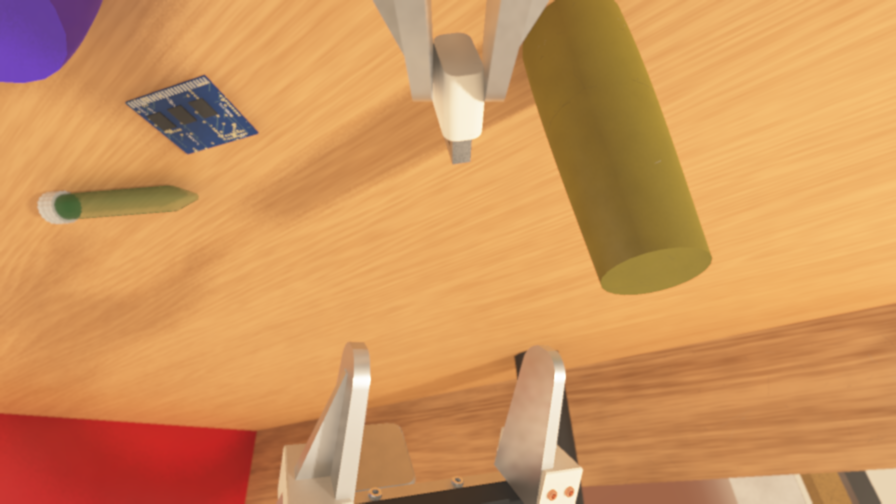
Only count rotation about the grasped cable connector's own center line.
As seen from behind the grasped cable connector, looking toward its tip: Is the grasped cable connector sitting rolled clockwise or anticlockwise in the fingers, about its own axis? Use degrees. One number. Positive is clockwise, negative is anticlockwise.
-12
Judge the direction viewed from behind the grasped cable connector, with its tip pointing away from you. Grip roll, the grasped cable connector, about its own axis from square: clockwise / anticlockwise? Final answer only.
Anticlockwise
